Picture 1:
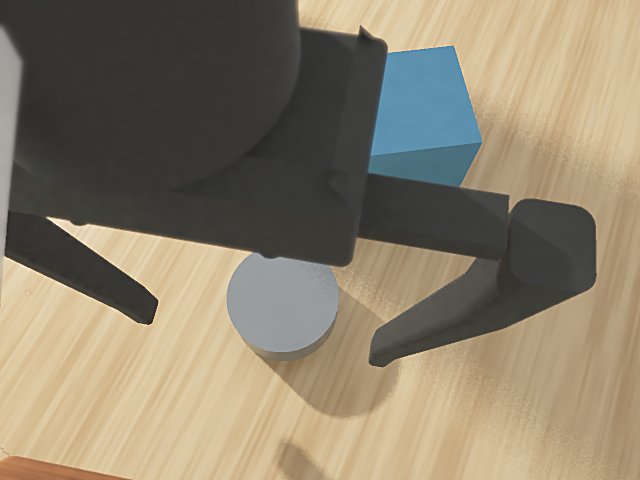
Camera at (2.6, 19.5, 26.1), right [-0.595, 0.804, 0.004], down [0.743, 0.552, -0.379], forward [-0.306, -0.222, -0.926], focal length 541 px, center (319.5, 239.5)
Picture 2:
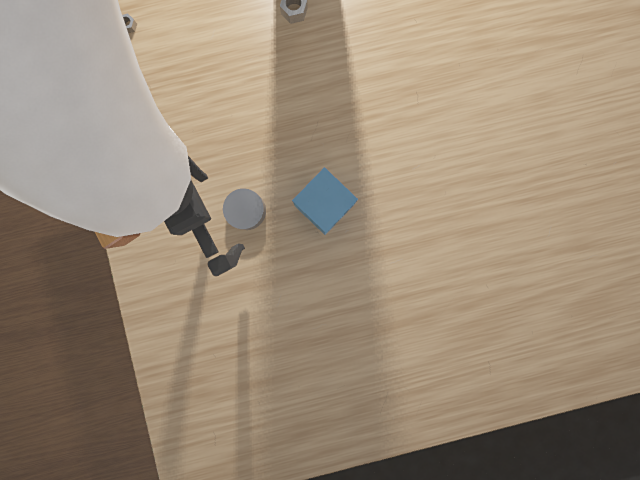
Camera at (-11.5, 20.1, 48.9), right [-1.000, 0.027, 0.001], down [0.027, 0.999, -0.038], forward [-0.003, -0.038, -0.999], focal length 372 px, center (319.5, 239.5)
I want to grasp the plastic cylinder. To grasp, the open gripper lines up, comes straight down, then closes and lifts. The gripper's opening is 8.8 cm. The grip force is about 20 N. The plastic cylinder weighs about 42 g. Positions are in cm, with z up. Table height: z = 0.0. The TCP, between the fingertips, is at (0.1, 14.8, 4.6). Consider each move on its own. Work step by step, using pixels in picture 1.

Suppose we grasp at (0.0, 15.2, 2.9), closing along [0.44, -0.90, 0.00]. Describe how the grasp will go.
Open fingertips: (175, 325) and (375, 361)
Their height above the table: 2.9 cm
Way in: clear.
Between the pads: nothing. They close 0.6 cm short of it.
Answer: The fingers miss it, and close on air.

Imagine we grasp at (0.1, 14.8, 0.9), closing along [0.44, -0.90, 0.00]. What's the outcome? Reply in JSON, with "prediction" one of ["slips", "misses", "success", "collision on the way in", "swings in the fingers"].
Open fingertips: (177, 332) and (362, 365)
Their height above the table: 0.9 cm
Way in: clear.
The fingers overlap it by 1.4 cm from their tips.
They meet a corner or a slope.
That's too steep for friction to hold.
Answer: {"prediction": "slips"}

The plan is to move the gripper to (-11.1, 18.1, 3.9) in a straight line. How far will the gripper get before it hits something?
Path of the gripper's tip: (261, 331) to (468, 183)
Height above the table: 4.6 cm to 3.9 cm
After 10.6 cm, a finger hits the plastic cube at (358, 171).
Answer: About 10.6 cm
